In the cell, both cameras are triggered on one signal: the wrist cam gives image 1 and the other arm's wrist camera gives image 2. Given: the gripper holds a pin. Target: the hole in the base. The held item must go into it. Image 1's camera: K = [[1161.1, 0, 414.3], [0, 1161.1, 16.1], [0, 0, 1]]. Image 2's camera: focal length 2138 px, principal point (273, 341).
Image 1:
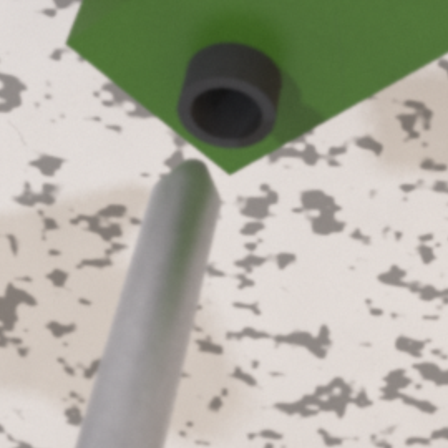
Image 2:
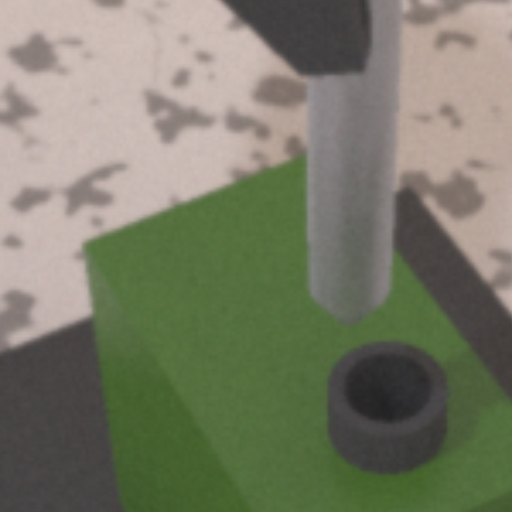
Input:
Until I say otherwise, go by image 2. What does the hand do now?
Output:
Move the pin 3.5 mm right and 0.7 mm away from the camera. Then slide it straight in.
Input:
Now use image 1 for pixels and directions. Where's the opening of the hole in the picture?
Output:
(226, 114)
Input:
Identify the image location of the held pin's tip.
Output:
(194, 166)
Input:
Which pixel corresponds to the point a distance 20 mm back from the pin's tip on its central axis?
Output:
(151, 329)
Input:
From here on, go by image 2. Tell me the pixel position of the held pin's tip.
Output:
(348, 313)
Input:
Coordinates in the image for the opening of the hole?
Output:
(387, 387)
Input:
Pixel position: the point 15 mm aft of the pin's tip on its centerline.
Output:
(351, 201)
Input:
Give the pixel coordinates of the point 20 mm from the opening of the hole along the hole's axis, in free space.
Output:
(389, 242)
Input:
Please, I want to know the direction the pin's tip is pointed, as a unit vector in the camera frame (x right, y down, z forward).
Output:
[0.02, 0.61, 0.79]
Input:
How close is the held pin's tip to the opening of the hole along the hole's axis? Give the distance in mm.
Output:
11.5 mm
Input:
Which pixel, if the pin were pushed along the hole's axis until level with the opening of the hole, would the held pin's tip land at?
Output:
(349, 393)
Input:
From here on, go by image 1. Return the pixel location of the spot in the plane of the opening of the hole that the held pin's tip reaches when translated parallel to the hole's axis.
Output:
(212, 92)
